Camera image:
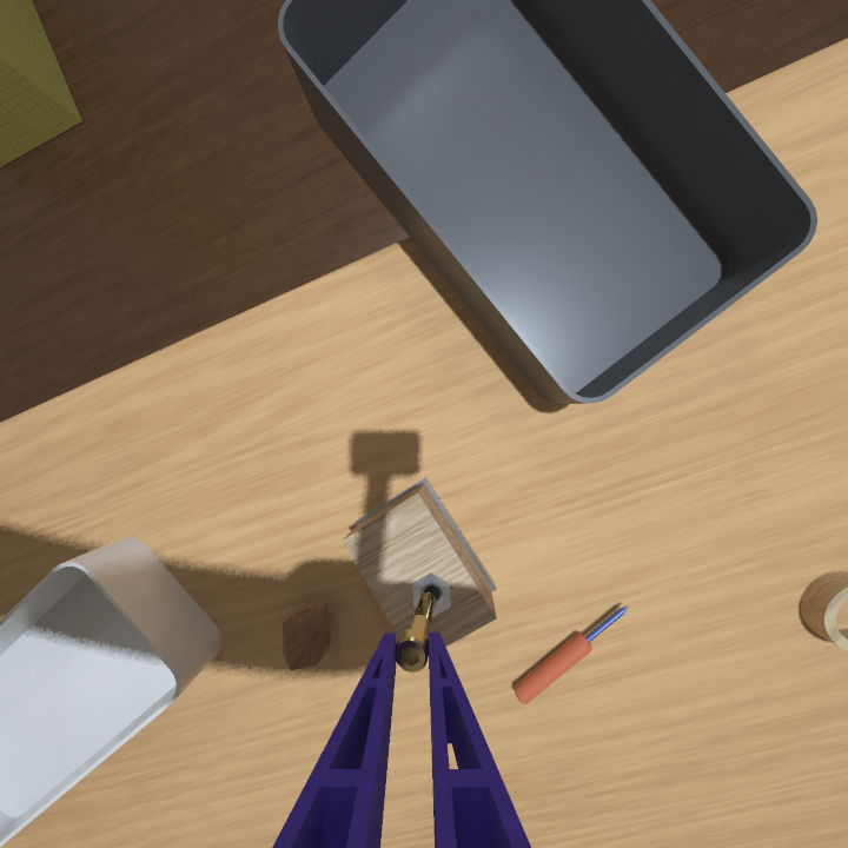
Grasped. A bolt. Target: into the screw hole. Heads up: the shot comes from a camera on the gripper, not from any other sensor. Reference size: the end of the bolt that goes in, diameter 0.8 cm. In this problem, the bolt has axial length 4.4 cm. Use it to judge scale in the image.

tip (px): (428, 600)
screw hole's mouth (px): (431, 595)
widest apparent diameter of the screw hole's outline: 18 px
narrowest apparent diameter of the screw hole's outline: 16 px
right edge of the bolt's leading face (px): (435, 602)
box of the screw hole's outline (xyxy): [423, 587, 440, 604]
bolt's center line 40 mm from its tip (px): (412, 649)
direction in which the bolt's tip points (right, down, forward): [0.18, 0.07, 0.98]
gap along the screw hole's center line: 6.3 mm
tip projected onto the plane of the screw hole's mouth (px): (429, 593)

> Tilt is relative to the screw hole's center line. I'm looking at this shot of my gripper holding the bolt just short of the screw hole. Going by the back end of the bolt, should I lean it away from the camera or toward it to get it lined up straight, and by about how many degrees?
Away from the camera, 3°

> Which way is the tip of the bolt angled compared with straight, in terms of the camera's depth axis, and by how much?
Away from the camera, 3°

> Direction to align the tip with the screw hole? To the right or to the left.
right

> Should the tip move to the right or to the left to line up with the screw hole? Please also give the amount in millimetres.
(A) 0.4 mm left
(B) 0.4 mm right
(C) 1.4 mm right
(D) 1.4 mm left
C

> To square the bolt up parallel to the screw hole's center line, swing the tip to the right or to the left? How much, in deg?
left, 3°

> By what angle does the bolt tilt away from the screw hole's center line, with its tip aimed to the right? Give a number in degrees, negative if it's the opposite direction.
3
